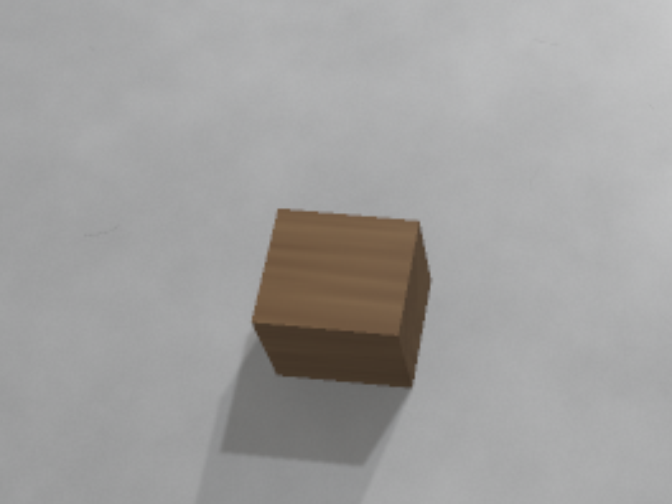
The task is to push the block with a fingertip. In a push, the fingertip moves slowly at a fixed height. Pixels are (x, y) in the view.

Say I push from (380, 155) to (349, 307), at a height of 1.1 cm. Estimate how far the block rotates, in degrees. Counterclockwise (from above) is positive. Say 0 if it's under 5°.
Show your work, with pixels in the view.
In the view, it goes mostly down.
The center of mass is at (346, 300). Projected to the push's height, it's at (349, 308).
The push's line passes through the center of mass.
Pushing down, through the center of mass, slides it with almost no turn.
Answer: 0
